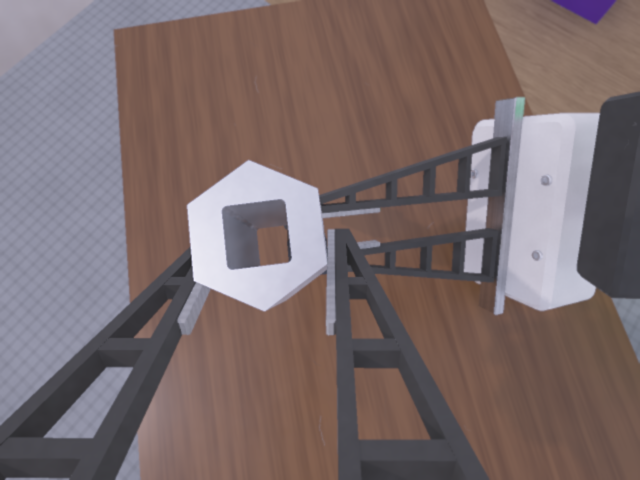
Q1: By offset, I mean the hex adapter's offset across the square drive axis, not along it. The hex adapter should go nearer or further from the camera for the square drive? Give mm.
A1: Further, 5.9 mm.
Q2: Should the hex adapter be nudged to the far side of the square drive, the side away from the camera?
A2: Yes
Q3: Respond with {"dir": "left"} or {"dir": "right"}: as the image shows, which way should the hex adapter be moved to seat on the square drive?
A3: {"dir": "right"}
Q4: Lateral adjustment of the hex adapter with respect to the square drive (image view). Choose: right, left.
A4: Right
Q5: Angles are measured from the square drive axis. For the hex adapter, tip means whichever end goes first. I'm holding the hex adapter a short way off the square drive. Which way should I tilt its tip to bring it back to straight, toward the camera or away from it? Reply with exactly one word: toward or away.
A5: toward
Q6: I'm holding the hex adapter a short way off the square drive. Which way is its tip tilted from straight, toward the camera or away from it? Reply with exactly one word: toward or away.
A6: away
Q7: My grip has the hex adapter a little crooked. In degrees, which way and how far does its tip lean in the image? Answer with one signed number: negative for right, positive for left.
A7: -5°
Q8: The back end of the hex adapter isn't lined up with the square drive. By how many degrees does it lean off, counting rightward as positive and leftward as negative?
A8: -5°
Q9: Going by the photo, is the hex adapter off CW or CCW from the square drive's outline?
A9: It's off 3° CCW.
